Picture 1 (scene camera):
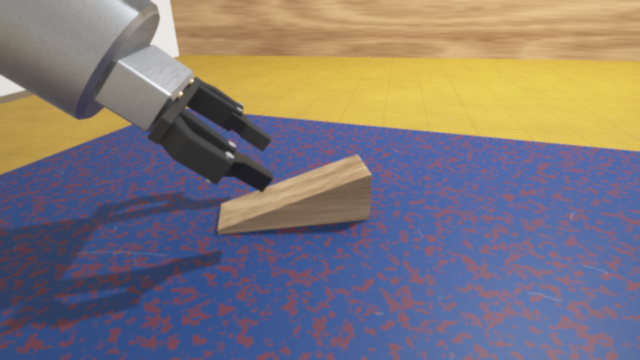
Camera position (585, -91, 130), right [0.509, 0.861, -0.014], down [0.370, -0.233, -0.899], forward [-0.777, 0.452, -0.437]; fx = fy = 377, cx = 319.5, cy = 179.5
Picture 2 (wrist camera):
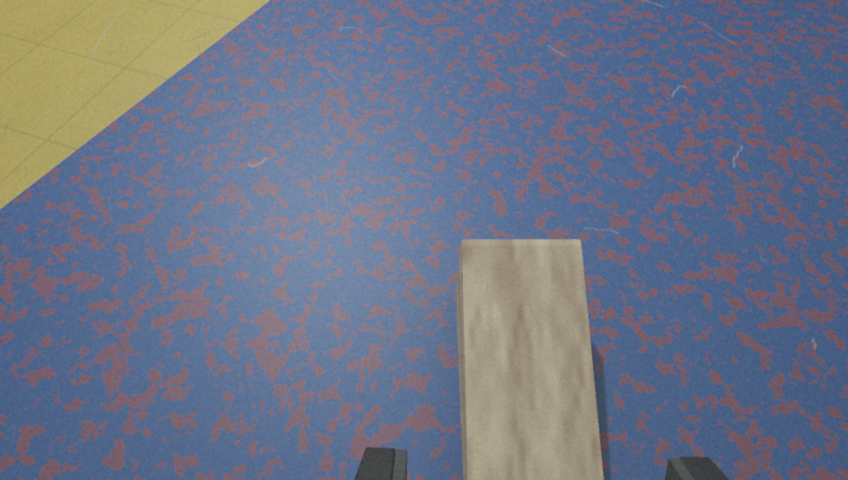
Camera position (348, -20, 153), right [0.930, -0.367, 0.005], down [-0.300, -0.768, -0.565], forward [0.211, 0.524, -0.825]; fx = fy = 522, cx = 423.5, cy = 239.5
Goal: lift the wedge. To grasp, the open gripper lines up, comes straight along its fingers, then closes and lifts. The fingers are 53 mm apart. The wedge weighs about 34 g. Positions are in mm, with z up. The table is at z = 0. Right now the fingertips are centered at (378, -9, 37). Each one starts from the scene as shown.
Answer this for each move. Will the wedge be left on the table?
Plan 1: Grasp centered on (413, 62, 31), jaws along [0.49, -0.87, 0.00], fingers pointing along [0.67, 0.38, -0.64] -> Yes.
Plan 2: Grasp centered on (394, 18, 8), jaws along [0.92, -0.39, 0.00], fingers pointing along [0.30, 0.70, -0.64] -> No.
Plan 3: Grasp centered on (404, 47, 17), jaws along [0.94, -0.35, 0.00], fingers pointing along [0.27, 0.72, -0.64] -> No.
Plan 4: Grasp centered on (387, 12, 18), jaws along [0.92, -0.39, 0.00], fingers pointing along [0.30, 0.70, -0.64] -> No.
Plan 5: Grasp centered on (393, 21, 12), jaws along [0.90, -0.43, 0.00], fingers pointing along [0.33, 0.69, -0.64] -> No.
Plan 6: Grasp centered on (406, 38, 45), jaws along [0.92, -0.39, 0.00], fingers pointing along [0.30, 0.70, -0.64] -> Yes.
